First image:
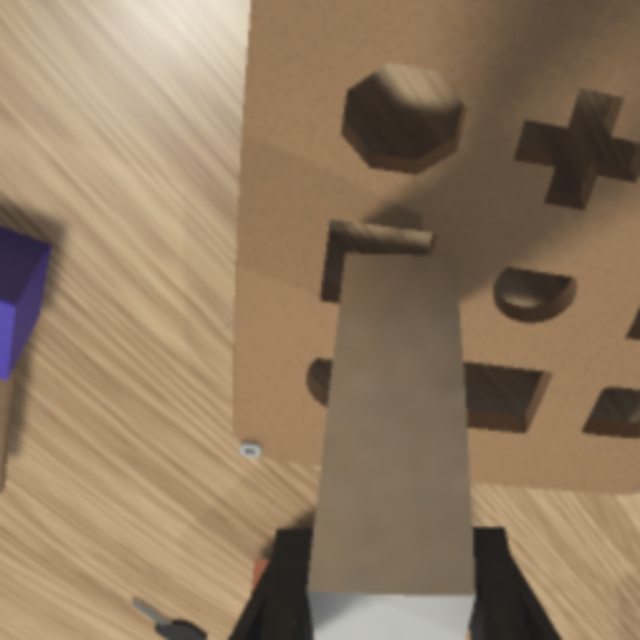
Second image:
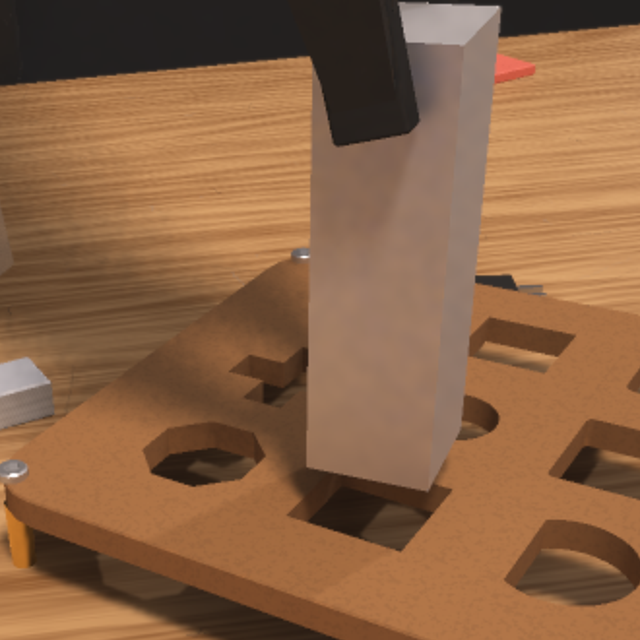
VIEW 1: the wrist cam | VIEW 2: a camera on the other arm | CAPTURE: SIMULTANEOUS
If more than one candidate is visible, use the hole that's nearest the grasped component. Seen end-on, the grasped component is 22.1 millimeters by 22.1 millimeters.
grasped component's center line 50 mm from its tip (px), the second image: [399, 181]
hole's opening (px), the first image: [375, 268]
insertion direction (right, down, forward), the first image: [0.04, -0.67, 0.74]
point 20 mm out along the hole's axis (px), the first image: [372, 329]
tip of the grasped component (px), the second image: [384, 448]
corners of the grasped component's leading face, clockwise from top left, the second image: [346, 408], [460, 429], [427, 491], [306, 467]
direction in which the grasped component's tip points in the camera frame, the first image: [0.05, -0.67, 0.74]
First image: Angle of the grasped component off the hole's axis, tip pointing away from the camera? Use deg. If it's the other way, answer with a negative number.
0
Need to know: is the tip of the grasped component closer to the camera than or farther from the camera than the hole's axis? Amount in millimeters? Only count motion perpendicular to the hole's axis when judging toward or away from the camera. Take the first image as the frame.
farther, 1 mm
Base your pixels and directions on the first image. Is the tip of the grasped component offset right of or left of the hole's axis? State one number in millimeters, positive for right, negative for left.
5
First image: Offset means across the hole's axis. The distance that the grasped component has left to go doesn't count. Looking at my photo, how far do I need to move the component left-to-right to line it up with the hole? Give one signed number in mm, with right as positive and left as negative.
-5 mm
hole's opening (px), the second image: [370, 502]
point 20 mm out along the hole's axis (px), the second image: [375, 407]
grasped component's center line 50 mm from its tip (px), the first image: [394, 493]
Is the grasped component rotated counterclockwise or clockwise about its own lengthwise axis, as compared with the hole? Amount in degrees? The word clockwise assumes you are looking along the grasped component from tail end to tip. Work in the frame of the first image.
counterclockwise, 8°
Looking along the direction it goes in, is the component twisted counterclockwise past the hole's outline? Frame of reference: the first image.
Yes.
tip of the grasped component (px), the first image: [399, 297]
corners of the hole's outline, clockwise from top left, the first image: [329, 219], [436, 234], [417, 314], [319, 301]
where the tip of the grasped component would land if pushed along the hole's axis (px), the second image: [382, 488]
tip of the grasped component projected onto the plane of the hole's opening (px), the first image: [399, 271]
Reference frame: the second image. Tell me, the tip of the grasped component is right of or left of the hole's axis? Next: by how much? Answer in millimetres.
right, 2 mm
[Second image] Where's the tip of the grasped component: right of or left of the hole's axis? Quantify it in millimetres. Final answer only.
right, 2 mm
